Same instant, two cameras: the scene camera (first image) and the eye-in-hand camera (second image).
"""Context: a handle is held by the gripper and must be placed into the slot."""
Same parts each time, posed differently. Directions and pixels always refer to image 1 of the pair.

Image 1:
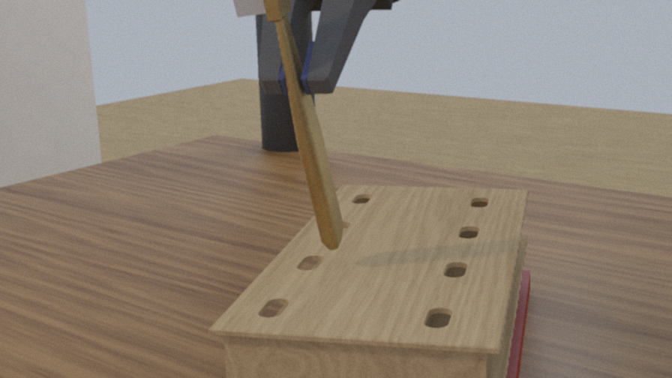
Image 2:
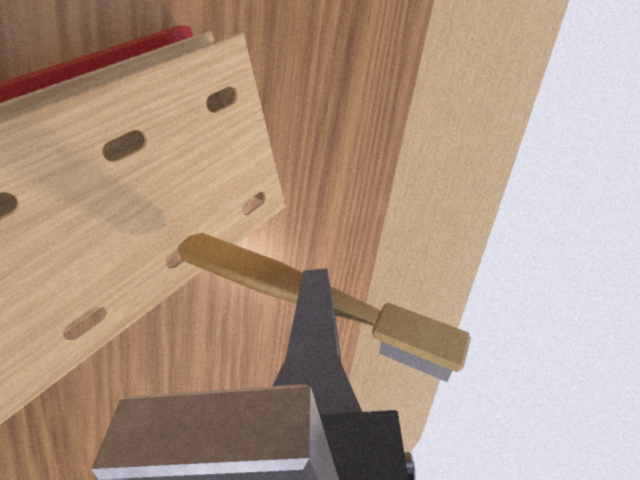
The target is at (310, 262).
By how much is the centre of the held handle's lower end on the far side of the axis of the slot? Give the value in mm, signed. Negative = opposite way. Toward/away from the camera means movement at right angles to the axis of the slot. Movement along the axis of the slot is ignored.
-3.0
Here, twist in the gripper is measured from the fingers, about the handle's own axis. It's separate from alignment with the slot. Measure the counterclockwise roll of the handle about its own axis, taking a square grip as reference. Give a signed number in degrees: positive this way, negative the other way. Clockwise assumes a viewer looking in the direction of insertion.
1
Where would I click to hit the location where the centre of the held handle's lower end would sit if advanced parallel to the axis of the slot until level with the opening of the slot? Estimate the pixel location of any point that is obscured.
(335, 264)
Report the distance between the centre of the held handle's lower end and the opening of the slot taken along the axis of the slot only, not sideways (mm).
7.0 mm

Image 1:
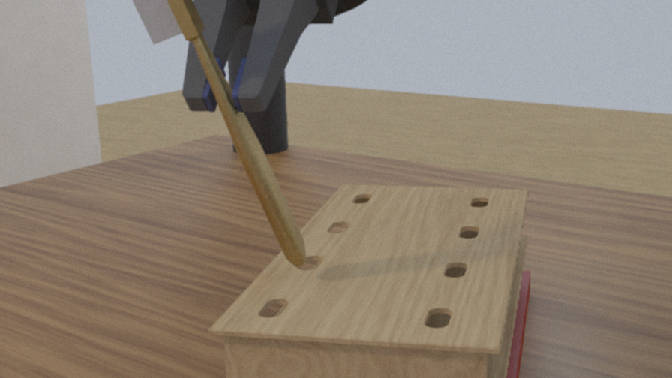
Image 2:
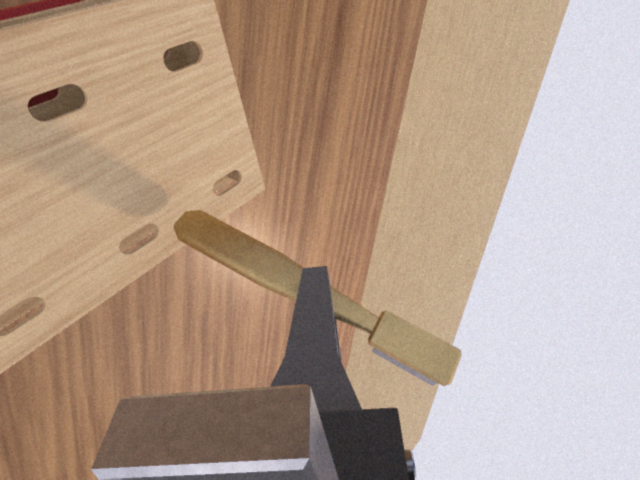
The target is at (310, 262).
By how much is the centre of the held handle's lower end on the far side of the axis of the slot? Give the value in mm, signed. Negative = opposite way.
-13.4
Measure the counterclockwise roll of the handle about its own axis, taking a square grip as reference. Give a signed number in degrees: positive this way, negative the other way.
13
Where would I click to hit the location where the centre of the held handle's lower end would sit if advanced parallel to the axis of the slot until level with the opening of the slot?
(301, 277)
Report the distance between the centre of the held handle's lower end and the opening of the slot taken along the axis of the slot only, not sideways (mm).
5.5 mm

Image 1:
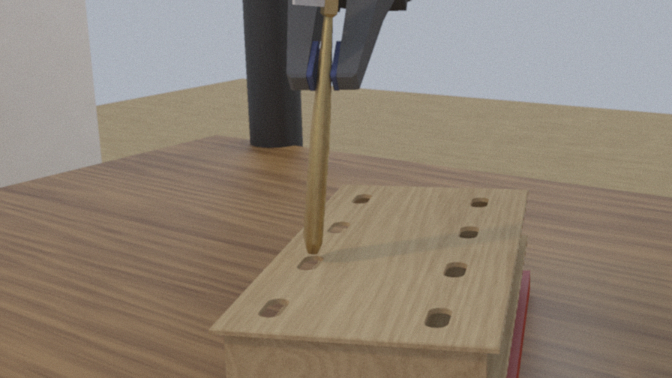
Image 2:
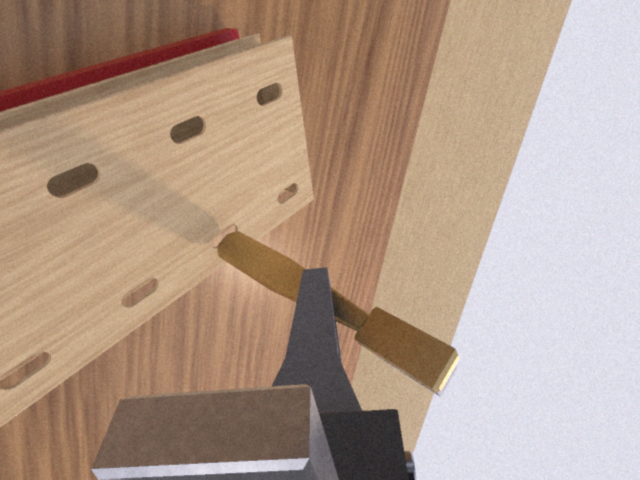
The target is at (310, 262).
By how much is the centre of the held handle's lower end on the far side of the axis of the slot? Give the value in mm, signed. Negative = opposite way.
2.2
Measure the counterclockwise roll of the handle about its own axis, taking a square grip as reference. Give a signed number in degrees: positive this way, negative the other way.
18
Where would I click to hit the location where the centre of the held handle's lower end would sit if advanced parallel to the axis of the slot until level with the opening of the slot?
(312, 260)
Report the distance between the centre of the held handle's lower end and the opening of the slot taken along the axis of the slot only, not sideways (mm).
3.1 mm

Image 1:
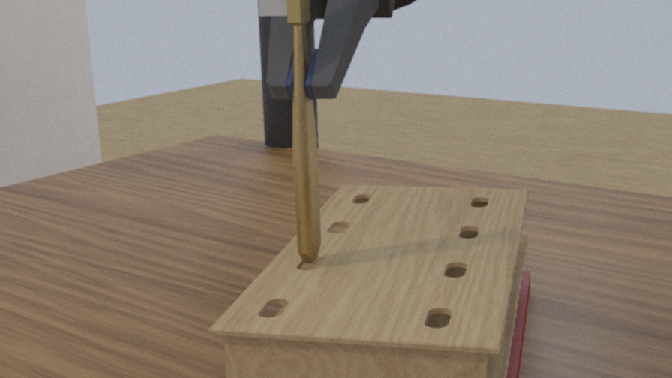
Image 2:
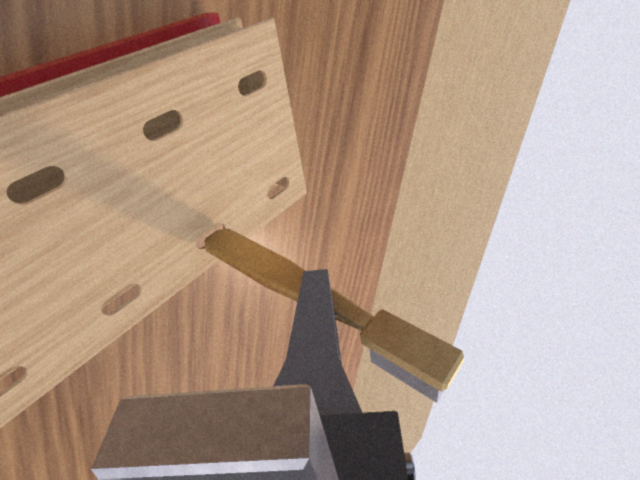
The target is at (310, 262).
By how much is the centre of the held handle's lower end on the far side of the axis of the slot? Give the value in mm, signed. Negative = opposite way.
0.0
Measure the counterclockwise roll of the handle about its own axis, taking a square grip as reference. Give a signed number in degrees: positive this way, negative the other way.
0
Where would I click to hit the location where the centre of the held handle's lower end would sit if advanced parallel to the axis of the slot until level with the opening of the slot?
(310, 262)
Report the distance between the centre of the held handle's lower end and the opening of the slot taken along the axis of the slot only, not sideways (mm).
1.2 mm
